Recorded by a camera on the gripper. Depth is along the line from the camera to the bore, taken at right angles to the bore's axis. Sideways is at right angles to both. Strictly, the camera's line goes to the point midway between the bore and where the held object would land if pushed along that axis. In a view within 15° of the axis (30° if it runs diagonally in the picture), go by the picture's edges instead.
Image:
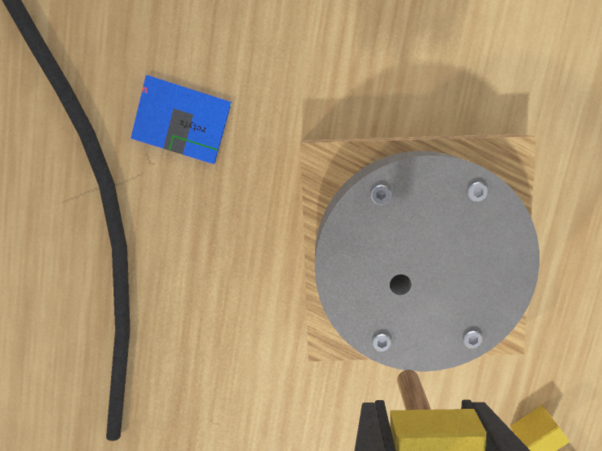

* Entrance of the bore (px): (400, 284)
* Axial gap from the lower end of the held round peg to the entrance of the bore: 47.0 mm
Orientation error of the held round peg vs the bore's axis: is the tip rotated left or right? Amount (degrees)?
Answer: 0°
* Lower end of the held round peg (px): (408, 379)
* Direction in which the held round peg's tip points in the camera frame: [-0.02, -0.21, 0.98]
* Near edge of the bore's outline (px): (396, 275)
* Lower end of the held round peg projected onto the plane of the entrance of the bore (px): (384, 309)
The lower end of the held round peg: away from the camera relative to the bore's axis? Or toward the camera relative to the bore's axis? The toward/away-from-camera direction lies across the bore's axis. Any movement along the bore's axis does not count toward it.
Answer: Away
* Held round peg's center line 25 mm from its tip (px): (428, 441)
